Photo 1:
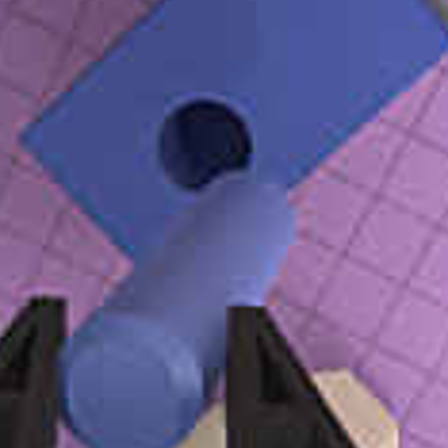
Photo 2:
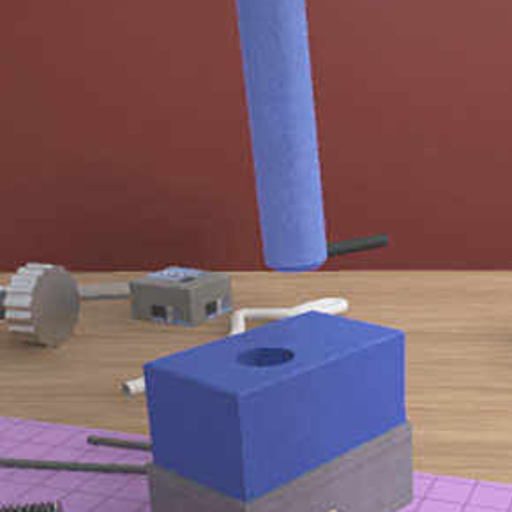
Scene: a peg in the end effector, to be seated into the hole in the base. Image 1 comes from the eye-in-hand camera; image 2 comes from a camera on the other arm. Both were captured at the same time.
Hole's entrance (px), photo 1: (204, 147)
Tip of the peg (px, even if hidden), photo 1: (246, 219)
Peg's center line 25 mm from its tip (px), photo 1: (220, 256)
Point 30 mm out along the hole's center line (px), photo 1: (179, 181)
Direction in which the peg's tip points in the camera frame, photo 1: [0.22, -0.27, 0.94]
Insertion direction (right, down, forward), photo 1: [0.18, -0.28, 0.94]
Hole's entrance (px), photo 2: (265, 356)
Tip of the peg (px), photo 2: (297, 267)
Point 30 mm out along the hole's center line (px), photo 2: (258, 244)
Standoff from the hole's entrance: 25.1 mm
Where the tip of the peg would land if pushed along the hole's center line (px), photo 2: (301, 362)
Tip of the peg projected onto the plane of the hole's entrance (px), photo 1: (260, 187)

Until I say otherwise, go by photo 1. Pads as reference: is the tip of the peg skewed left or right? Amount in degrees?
11° right

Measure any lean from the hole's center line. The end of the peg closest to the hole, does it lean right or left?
It leans right.

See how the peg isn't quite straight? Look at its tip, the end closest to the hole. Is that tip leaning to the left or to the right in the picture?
Right

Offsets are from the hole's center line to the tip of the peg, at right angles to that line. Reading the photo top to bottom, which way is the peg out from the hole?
Toward the bottom

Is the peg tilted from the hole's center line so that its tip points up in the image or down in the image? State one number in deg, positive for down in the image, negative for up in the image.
0

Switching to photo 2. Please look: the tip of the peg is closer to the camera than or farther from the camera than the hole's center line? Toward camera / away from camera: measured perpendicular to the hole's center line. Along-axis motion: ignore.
Closer

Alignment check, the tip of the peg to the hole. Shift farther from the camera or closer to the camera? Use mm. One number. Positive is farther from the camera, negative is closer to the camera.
6.2
